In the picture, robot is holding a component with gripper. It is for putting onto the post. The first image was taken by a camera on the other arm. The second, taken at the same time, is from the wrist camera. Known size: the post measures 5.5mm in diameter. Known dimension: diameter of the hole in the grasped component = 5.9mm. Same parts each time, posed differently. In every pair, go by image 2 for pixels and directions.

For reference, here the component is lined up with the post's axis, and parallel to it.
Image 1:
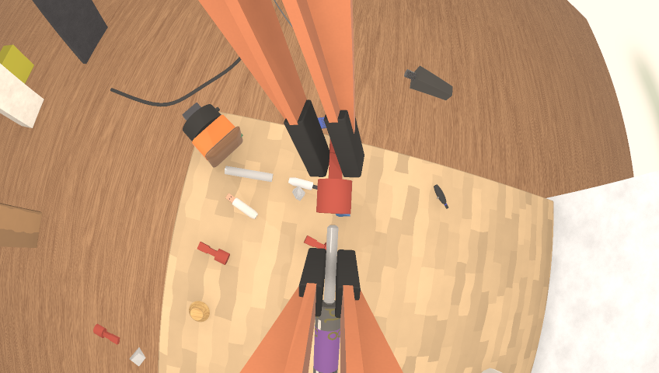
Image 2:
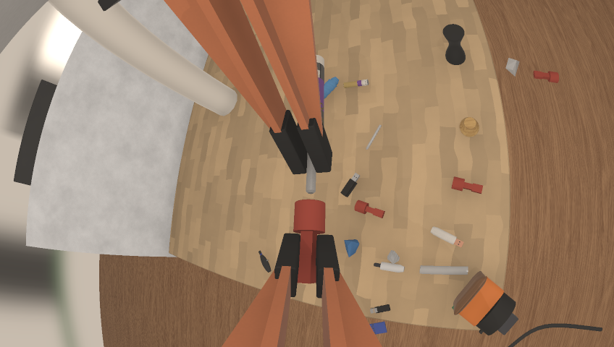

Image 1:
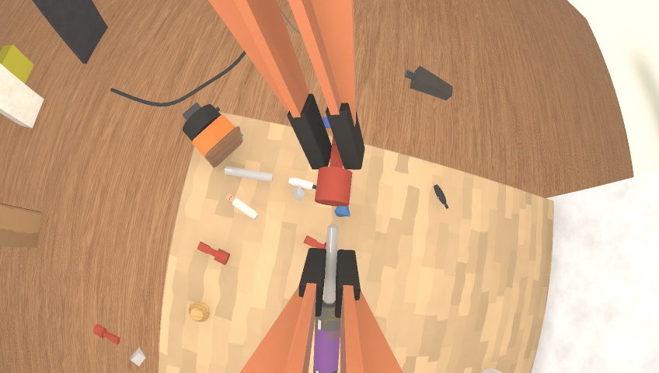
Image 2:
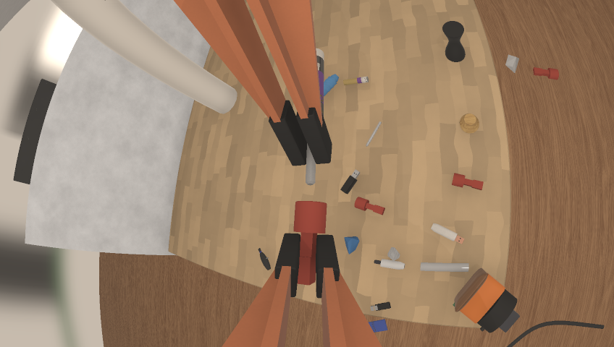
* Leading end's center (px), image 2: [311, 202]
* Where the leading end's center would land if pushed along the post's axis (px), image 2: [311, 184]
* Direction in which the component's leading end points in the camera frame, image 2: [0.06, -0.98, 0.21]

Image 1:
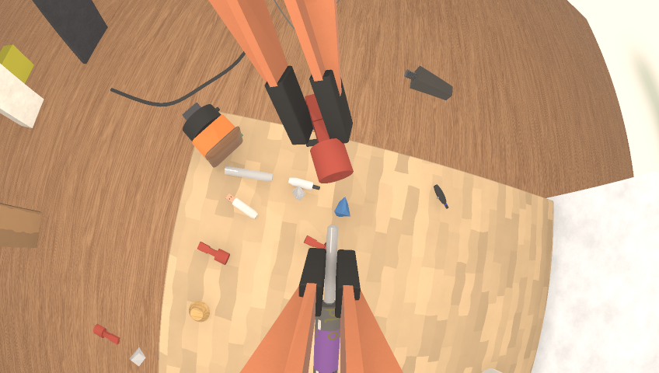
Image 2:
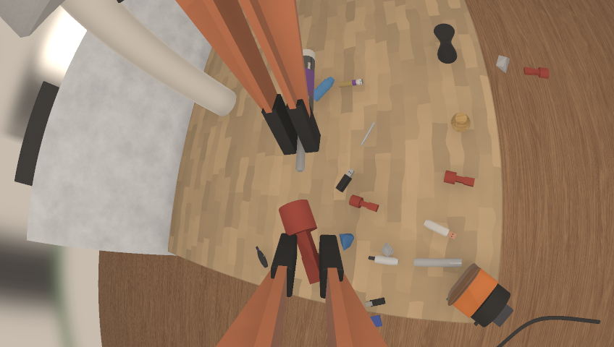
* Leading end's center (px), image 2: [293, 205]
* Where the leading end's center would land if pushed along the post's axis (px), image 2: [295, 167]
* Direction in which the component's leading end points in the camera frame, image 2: [-0.32, -0.89, 0.33]

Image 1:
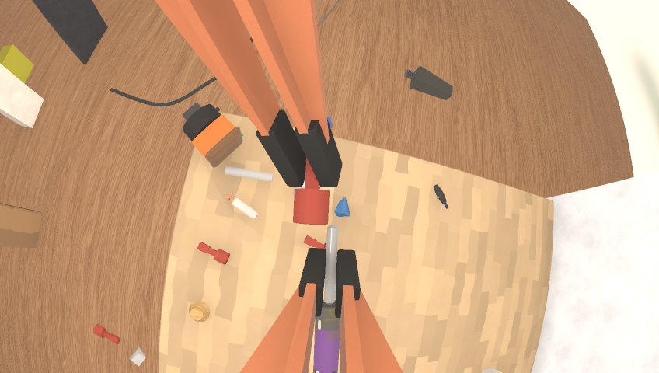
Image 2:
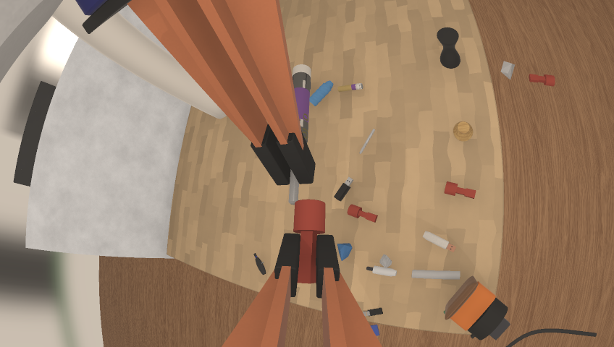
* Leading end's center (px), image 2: [310, 203]
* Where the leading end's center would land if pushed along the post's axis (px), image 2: [310, 202]
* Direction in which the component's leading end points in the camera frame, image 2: [0.04, -0.93, 0.36]

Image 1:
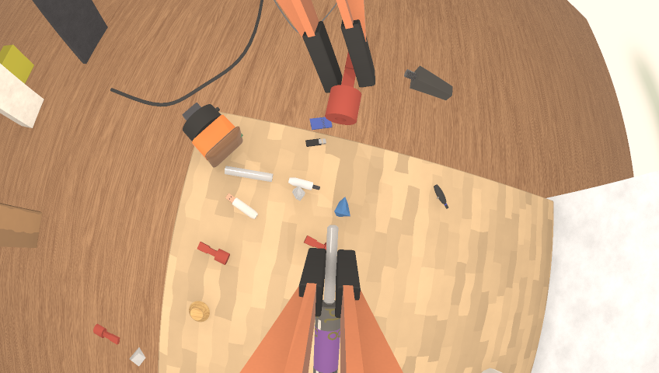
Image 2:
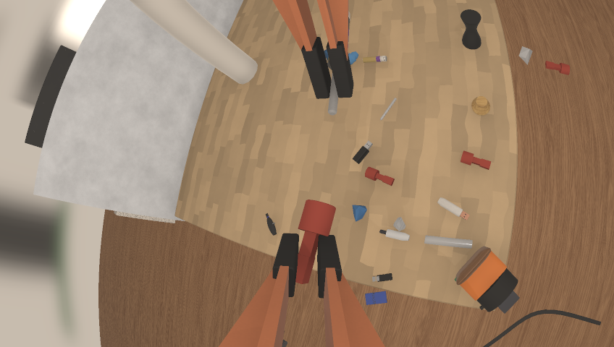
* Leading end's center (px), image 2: [321, 204]
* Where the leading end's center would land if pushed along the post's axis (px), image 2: [331, 117]
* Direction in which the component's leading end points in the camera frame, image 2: [0.27, -0.93, 0.25]

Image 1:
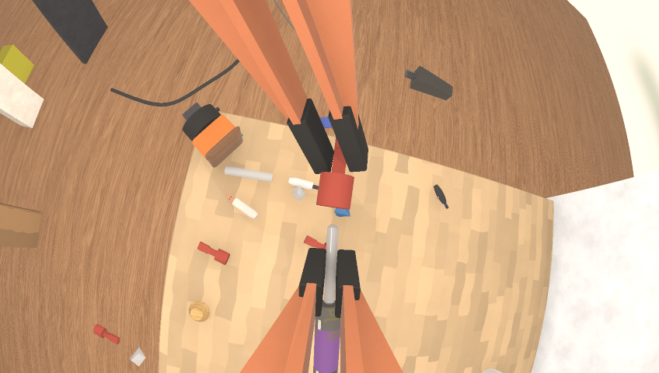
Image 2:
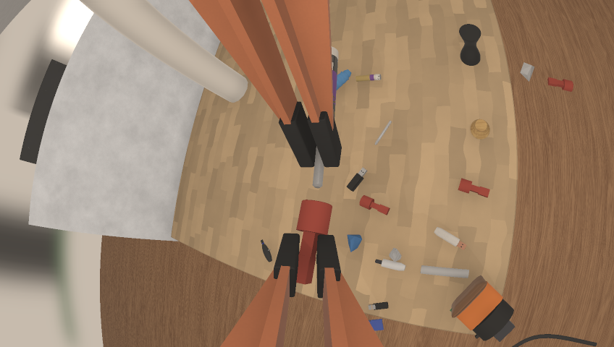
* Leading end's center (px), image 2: [317, 203]
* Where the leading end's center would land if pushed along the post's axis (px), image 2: [318, 188]
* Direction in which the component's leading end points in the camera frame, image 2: [0.18, -0.94, 0.27]
